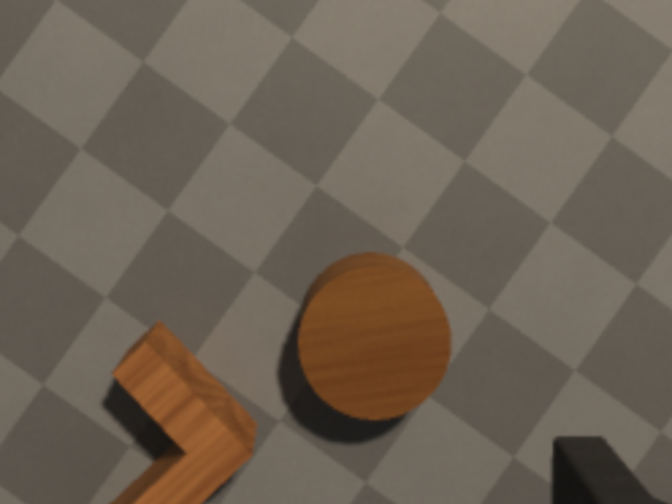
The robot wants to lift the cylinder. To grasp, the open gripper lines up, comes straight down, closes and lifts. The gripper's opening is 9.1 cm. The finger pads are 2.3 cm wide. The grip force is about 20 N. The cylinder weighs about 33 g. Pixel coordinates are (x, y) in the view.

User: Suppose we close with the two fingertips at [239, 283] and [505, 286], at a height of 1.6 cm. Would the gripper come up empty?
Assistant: No.
